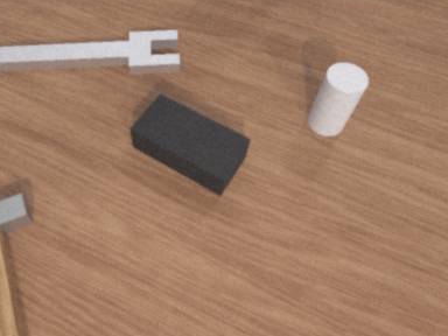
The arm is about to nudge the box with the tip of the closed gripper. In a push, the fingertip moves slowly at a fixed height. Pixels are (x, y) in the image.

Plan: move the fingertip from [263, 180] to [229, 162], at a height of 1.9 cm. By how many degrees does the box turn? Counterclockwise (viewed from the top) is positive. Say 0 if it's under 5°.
0

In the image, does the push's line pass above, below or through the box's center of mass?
Through it

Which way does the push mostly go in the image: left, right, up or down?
left
